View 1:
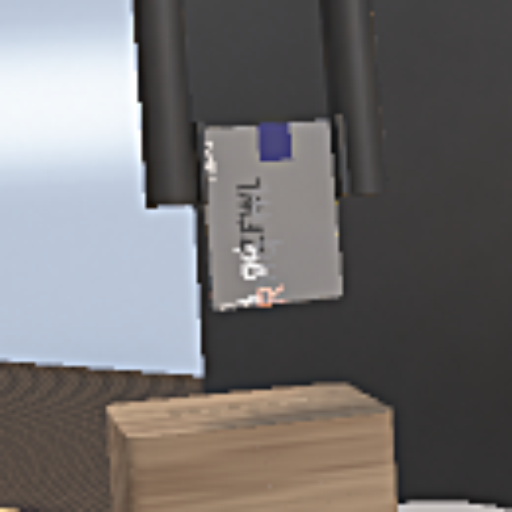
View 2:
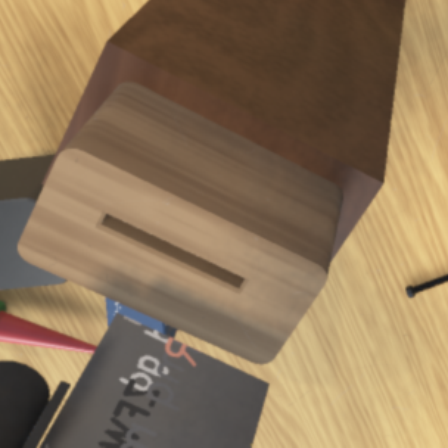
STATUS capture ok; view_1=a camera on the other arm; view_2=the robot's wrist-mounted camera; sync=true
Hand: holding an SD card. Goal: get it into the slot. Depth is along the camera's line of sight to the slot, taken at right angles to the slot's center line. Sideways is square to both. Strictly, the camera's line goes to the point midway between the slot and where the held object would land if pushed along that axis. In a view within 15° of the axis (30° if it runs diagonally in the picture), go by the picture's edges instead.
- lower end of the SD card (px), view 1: (277, 302)
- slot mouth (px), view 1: (237, 406)
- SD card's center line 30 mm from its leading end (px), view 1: (264, 136)
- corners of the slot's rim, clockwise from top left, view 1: (168, 411), (300, 398), (305, 401), (171, 414)
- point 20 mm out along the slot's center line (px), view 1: (231, 293)
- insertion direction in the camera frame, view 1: [0.05, 1.00, -0.01]
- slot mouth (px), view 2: (173, 253)
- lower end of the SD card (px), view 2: (192, 352)
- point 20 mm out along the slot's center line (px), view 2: (129, 341)
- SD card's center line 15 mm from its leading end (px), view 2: (157, 436)
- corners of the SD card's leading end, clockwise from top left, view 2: (117, 311), (270, 382), (263, 391), (112, 321)
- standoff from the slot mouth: 17.6 mm
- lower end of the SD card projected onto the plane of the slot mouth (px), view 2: (222, 274)
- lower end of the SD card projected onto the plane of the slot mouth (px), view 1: (283, 401)
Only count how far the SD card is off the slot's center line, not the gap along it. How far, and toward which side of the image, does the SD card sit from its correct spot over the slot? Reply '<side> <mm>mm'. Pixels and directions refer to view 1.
right 8.1mm
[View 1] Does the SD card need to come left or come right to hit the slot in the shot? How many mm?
Left, 8.1 mm
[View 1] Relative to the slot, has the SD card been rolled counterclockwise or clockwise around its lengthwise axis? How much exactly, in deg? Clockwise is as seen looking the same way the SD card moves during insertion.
0.0°
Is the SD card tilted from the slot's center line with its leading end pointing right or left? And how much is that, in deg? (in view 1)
right, 1.4°
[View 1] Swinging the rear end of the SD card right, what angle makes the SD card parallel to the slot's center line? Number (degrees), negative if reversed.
1.4
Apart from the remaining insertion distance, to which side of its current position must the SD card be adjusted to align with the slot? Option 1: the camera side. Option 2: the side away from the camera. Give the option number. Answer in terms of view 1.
1
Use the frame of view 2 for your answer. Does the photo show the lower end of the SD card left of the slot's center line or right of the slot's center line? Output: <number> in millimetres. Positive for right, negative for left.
8.6
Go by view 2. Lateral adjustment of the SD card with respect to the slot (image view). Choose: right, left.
Left
